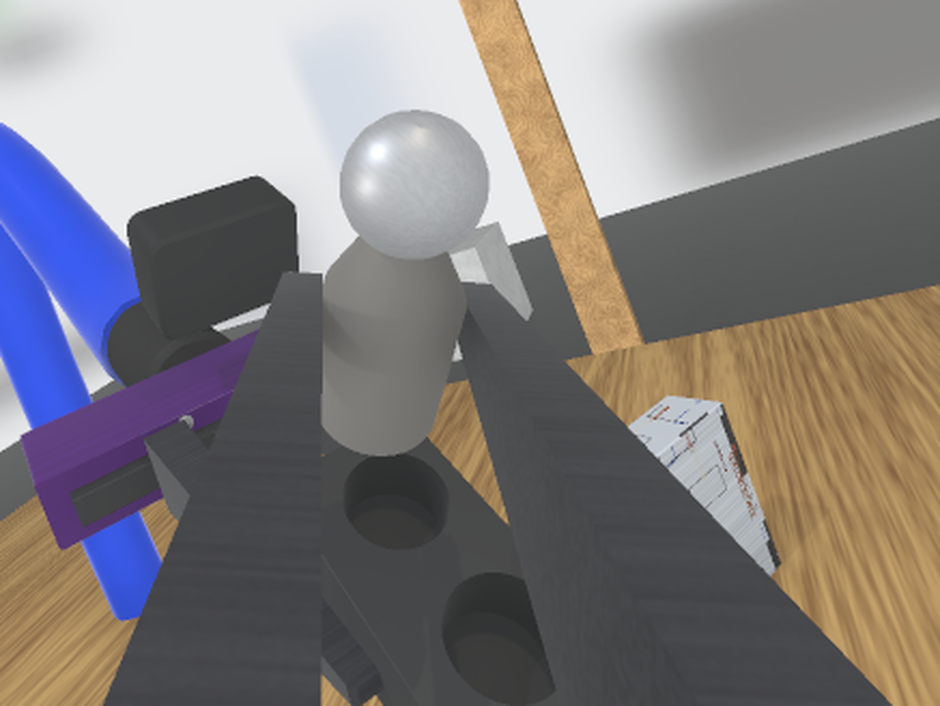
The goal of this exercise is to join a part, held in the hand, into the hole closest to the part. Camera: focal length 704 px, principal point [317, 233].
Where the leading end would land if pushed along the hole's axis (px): [368, 507]

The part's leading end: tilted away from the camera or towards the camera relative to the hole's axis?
Away

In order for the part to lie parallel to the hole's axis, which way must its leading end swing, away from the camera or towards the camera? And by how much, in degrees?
4° towards
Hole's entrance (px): [396, 498]

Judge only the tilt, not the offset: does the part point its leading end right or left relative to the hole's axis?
Left

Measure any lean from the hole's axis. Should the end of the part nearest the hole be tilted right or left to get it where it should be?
right
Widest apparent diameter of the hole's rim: 109 px
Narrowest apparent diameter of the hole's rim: 95 px
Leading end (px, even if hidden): [375, 402]
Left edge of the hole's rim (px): [342, 491]
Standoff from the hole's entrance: 34.9 mm
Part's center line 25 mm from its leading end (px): [391, 311]

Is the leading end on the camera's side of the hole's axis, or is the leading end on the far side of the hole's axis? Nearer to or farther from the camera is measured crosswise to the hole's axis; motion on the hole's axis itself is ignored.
Camera's side

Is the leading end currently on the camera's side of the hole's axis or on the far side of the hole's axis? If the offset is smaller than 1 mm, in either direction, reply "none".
Camera's side
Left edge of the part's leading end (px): [317, 393]
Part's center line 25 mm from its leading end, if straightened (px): [381, 302]
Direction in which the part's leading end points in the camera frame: [-0.05, 0.75, 0.66]
